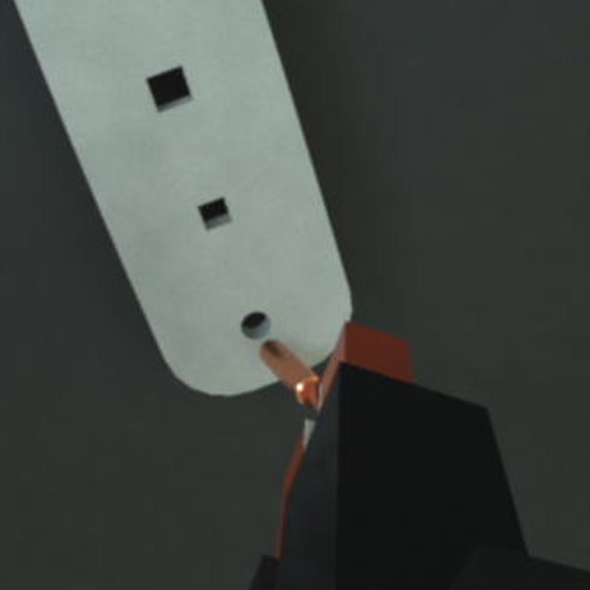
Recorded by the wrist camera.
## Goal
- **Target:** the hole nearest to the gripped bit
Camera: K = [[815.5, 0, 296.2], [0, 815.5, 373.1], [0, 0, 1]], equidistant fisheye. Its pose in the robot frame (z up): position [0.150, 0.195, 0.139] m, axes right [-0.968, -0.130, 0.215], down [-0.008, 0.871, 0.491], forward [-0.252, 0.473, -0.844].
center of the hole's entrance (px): (256, 325)
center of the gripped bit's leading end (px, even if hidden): (271, 351)
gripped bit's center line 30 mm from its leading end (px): (315, 395)
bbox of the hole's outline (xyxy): [240, 311, 271, 339]
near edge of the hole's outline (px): (250, 312)
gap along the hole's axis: 2.1 mm
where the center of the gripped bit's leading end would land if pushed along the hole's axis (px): (269, 347)
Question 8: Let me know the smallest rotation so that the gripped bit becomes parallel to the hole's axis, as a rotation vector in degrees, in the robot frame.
[-10, 6, 0]
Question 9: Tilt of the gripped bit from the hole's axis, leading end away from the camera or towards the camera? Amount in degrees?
away, 6.8°
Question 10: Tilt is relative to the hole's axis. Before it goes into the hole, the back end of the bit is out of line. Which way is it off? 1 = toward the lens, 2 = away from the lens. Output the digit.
1
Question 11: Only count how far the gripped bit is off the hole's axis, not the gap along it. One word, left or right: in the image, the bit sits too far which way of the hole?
right
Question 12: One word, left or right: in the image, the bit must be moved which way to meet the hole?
left
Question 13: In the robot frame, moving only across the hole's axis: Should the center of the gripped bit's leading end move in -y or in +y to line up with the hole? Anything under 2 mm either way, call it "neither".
-y
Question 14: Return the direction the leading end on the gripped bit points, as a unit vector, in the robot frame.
[0.10, 0.18, -0.98]
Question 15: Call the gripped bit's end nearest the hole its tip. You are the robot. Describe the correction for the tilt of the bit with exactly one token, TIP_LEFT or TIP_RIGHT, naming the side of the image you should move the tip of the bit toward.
TIP_RIGHT
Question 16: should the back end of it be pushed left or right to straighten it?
left
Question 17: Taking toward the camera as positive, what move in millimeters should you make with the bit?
6.9 mm
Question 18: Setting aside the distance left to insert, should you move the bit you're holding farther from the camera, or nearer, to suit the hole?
Nearer
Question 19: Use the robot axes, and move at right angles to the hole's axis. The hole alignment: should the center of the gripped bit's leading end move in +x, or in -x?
+x
